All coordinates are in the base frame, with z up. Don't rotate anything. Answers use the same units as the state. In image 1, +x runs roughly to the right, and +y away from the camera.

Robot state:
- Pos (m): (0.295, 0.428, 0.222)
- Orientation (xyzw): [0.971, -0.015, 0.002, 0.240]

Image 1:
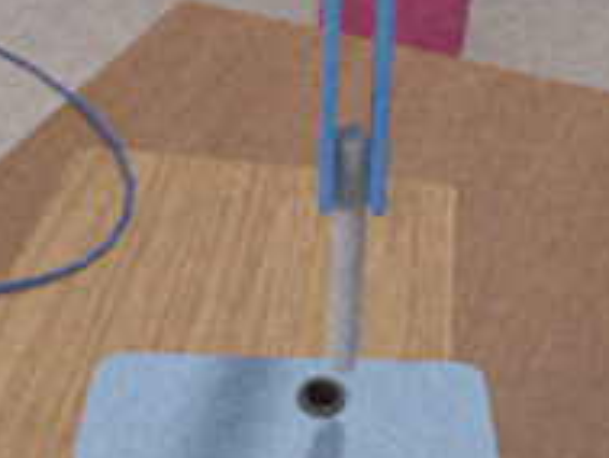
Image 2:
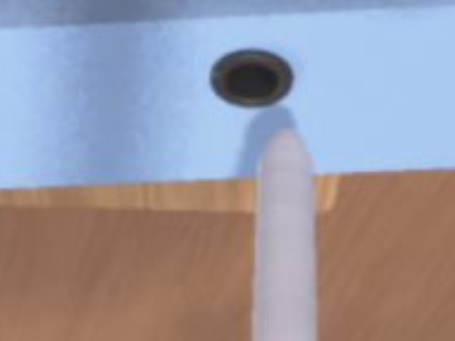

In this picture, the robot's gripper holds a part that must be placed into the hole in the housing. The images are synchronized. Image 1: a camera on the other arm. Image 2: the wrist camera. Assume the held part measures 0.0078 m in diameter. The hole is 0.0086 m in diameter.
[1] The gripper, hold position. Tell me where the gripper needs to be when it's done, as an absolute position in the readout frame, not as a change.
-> (0.295, 0.428, 0.222)
